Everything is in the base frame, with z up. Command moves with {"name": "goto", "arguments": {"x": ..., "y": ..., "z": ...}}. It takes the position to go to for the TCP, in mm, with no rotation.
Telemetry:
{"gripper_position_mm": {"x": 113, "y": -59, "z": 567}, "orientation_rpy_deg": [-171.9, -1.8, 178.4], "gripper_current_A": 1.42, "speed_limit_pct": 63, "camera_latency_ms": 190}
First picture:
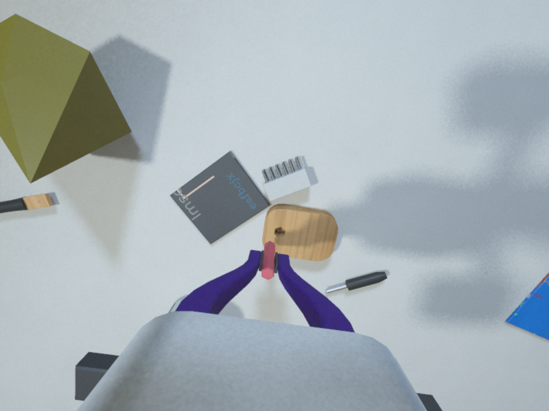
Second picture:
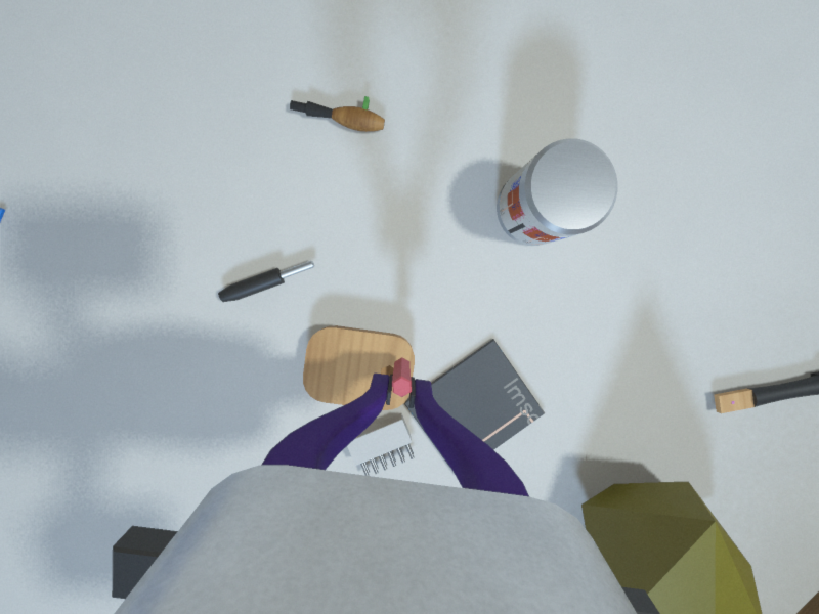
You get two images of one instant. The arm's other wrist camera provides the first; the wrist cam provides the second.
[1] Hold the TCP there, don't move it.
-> {"name": "goto", "arguments": {"x": 113, "y": -59, "z": 567}}
